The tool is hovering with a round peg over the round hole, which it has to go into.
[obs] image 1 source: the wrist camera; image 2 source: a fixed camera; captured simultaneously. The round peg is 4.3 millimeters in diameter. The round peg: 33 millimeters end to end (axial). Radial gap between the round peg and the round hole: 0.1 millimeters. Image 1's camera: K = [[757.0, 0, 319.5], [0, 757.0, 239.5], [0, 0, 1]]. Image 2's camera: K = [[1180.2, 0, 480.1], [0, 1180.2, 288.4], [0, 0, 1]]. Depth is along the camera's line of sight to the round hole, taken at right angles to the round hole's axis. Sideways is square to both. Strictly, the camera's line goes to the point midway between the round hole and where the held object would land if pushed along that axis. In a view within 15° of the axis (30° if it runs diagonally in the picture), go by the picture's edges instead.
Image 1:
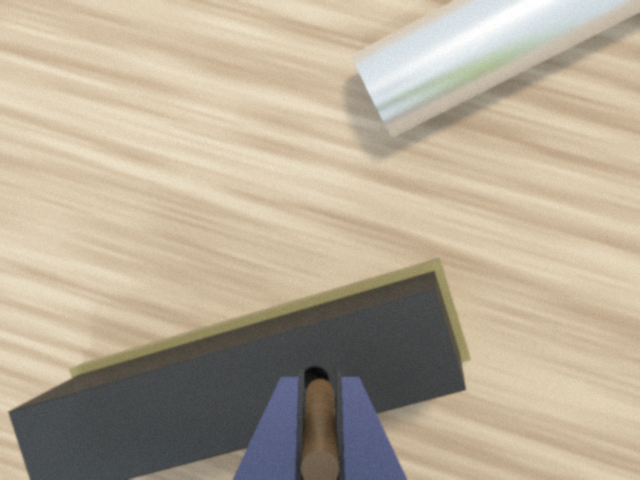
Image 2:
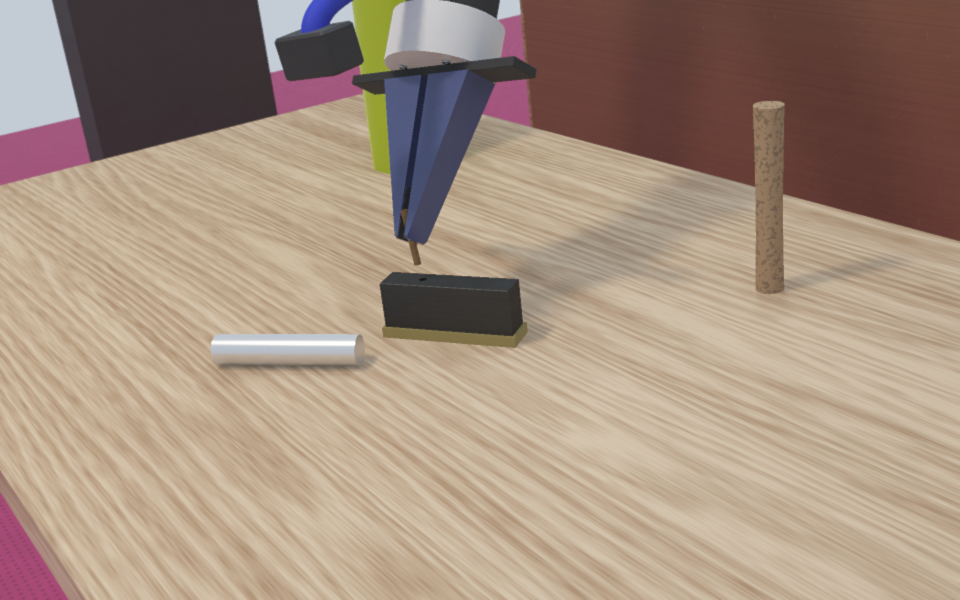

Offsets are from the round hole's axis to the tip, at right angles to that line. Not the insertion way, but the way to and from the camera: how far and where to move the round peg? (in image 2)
1.2 mm closer to the camera
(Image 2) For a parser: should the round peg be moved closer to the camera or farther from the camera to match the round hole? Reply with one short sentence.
It should be moved closer to the camera.
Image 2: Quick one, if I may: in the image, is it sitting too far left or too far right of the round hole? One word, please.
left
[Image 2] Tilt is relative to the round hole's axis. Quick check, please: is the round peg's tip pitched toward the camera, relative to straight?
Yes
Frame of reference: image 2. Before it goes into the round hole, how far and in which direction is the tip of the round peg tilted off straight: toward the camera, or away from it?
6° toward the camera
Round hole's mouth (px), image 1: (315, 380)
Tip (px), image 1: (320, 392)
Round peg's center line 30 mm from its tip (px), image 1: (320, 459)
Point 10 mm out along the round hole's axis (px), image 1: (305, 396)
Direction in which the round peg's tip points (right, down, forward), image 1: [0.00, -0.06, 1.00]
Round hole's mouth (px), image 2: (423, 279)
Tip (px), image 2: (417, 264)
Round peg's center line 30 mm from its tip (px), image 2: (405, 214)
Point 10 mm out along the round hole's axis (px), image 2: (420, 263)
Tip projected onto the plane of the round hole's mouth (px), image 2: (419, 278)
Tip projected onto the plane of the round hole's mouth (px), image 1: (327, 378)
